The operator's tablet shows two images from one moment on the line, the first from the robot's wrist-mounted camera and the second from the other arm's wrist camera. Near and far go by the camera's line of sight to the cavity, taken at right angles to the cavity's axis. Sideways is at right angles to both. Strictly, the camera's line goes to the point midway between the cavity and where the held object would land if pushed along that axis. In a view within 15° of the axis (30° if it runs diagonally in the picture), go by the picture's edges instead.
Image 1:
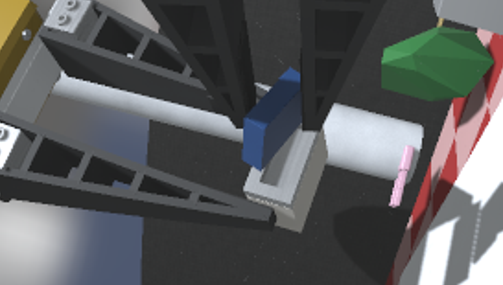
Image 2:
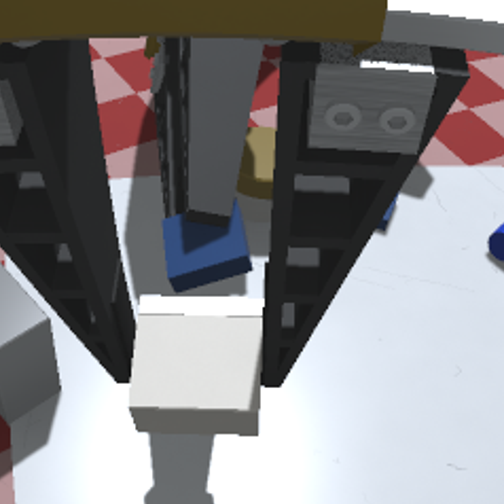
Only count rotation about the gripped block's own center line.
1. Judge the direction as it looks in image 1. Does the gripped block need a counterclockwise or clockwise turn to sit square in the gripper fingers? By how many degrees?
Counterclockwise, 30°
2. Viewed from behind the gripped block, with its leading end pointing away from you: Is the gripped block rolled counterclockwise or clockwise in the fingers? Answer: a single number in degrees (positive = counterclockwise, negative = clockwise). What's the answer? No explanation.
-30
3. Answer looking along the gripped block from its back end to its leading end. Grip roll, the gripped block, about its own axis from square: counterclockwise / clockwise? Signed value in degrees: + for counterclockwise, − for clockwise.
-30
